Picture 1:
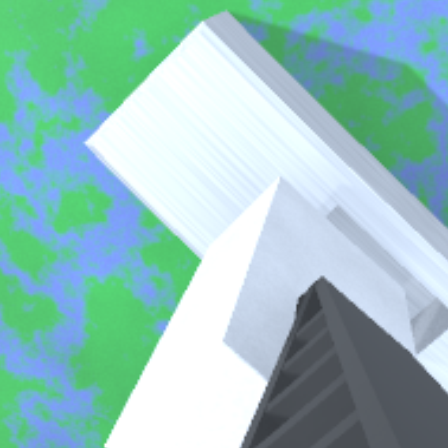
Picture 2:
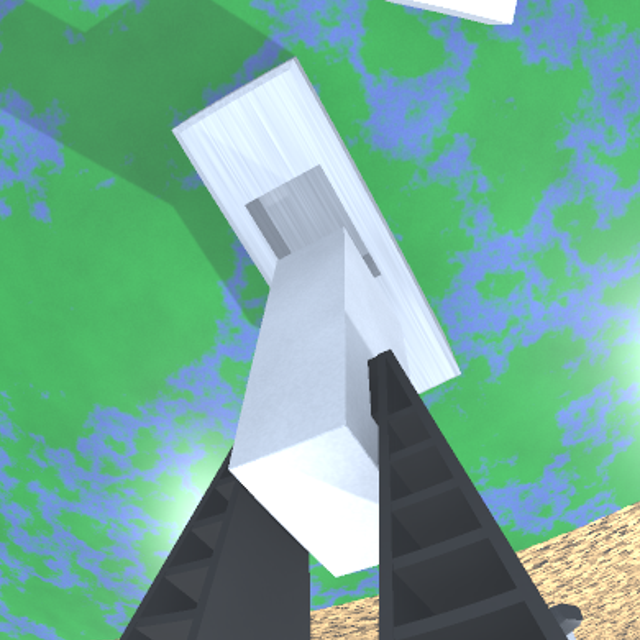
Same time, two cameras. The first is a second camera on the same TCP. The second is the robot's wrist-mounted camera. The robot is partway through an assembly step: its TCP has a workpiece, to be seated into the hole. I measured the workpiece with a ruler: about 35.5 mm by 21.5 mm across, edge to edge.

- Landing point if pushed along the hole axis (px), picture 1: (310, 254)
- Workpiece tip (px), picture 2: (340, 293)
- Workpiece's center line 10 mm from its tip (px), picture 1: (304, 284)

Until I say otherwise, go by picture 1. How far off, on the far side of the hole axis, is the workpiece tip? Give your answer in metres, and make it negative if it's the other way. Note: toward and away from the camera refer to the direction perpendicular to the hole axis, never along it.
-0.0093

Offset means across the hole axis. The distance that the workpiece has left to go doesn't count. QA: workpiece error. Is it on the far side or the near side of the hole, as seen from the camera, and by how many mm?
Near side, 9.3 mm

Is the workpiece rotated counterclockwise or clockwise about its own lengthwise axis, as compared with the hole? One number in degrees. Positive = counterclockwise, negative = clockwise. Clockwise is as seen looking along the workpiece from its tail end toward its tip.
1
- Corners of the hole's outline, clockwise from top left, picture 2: (244, 205), (319, 164), (381, 274), (310, 310)
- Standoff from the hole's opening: 0.0079 m
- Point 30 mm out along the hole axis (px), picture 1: (356, 364)
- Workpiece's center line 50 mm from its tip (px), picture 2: (340, 403)
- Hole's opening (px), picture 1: (360, 299)
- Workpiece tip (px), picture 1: (307, 267)
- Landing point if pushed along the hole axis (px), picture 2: (339, 282)
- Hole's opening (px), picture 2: (314, 240)

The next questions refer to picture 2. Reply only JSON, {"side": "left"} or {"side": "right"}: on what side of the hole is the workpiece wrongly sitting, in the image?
{"side": "right"}

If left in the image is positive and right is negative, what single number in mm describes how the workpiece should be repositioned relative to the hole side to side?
+6.4 mm
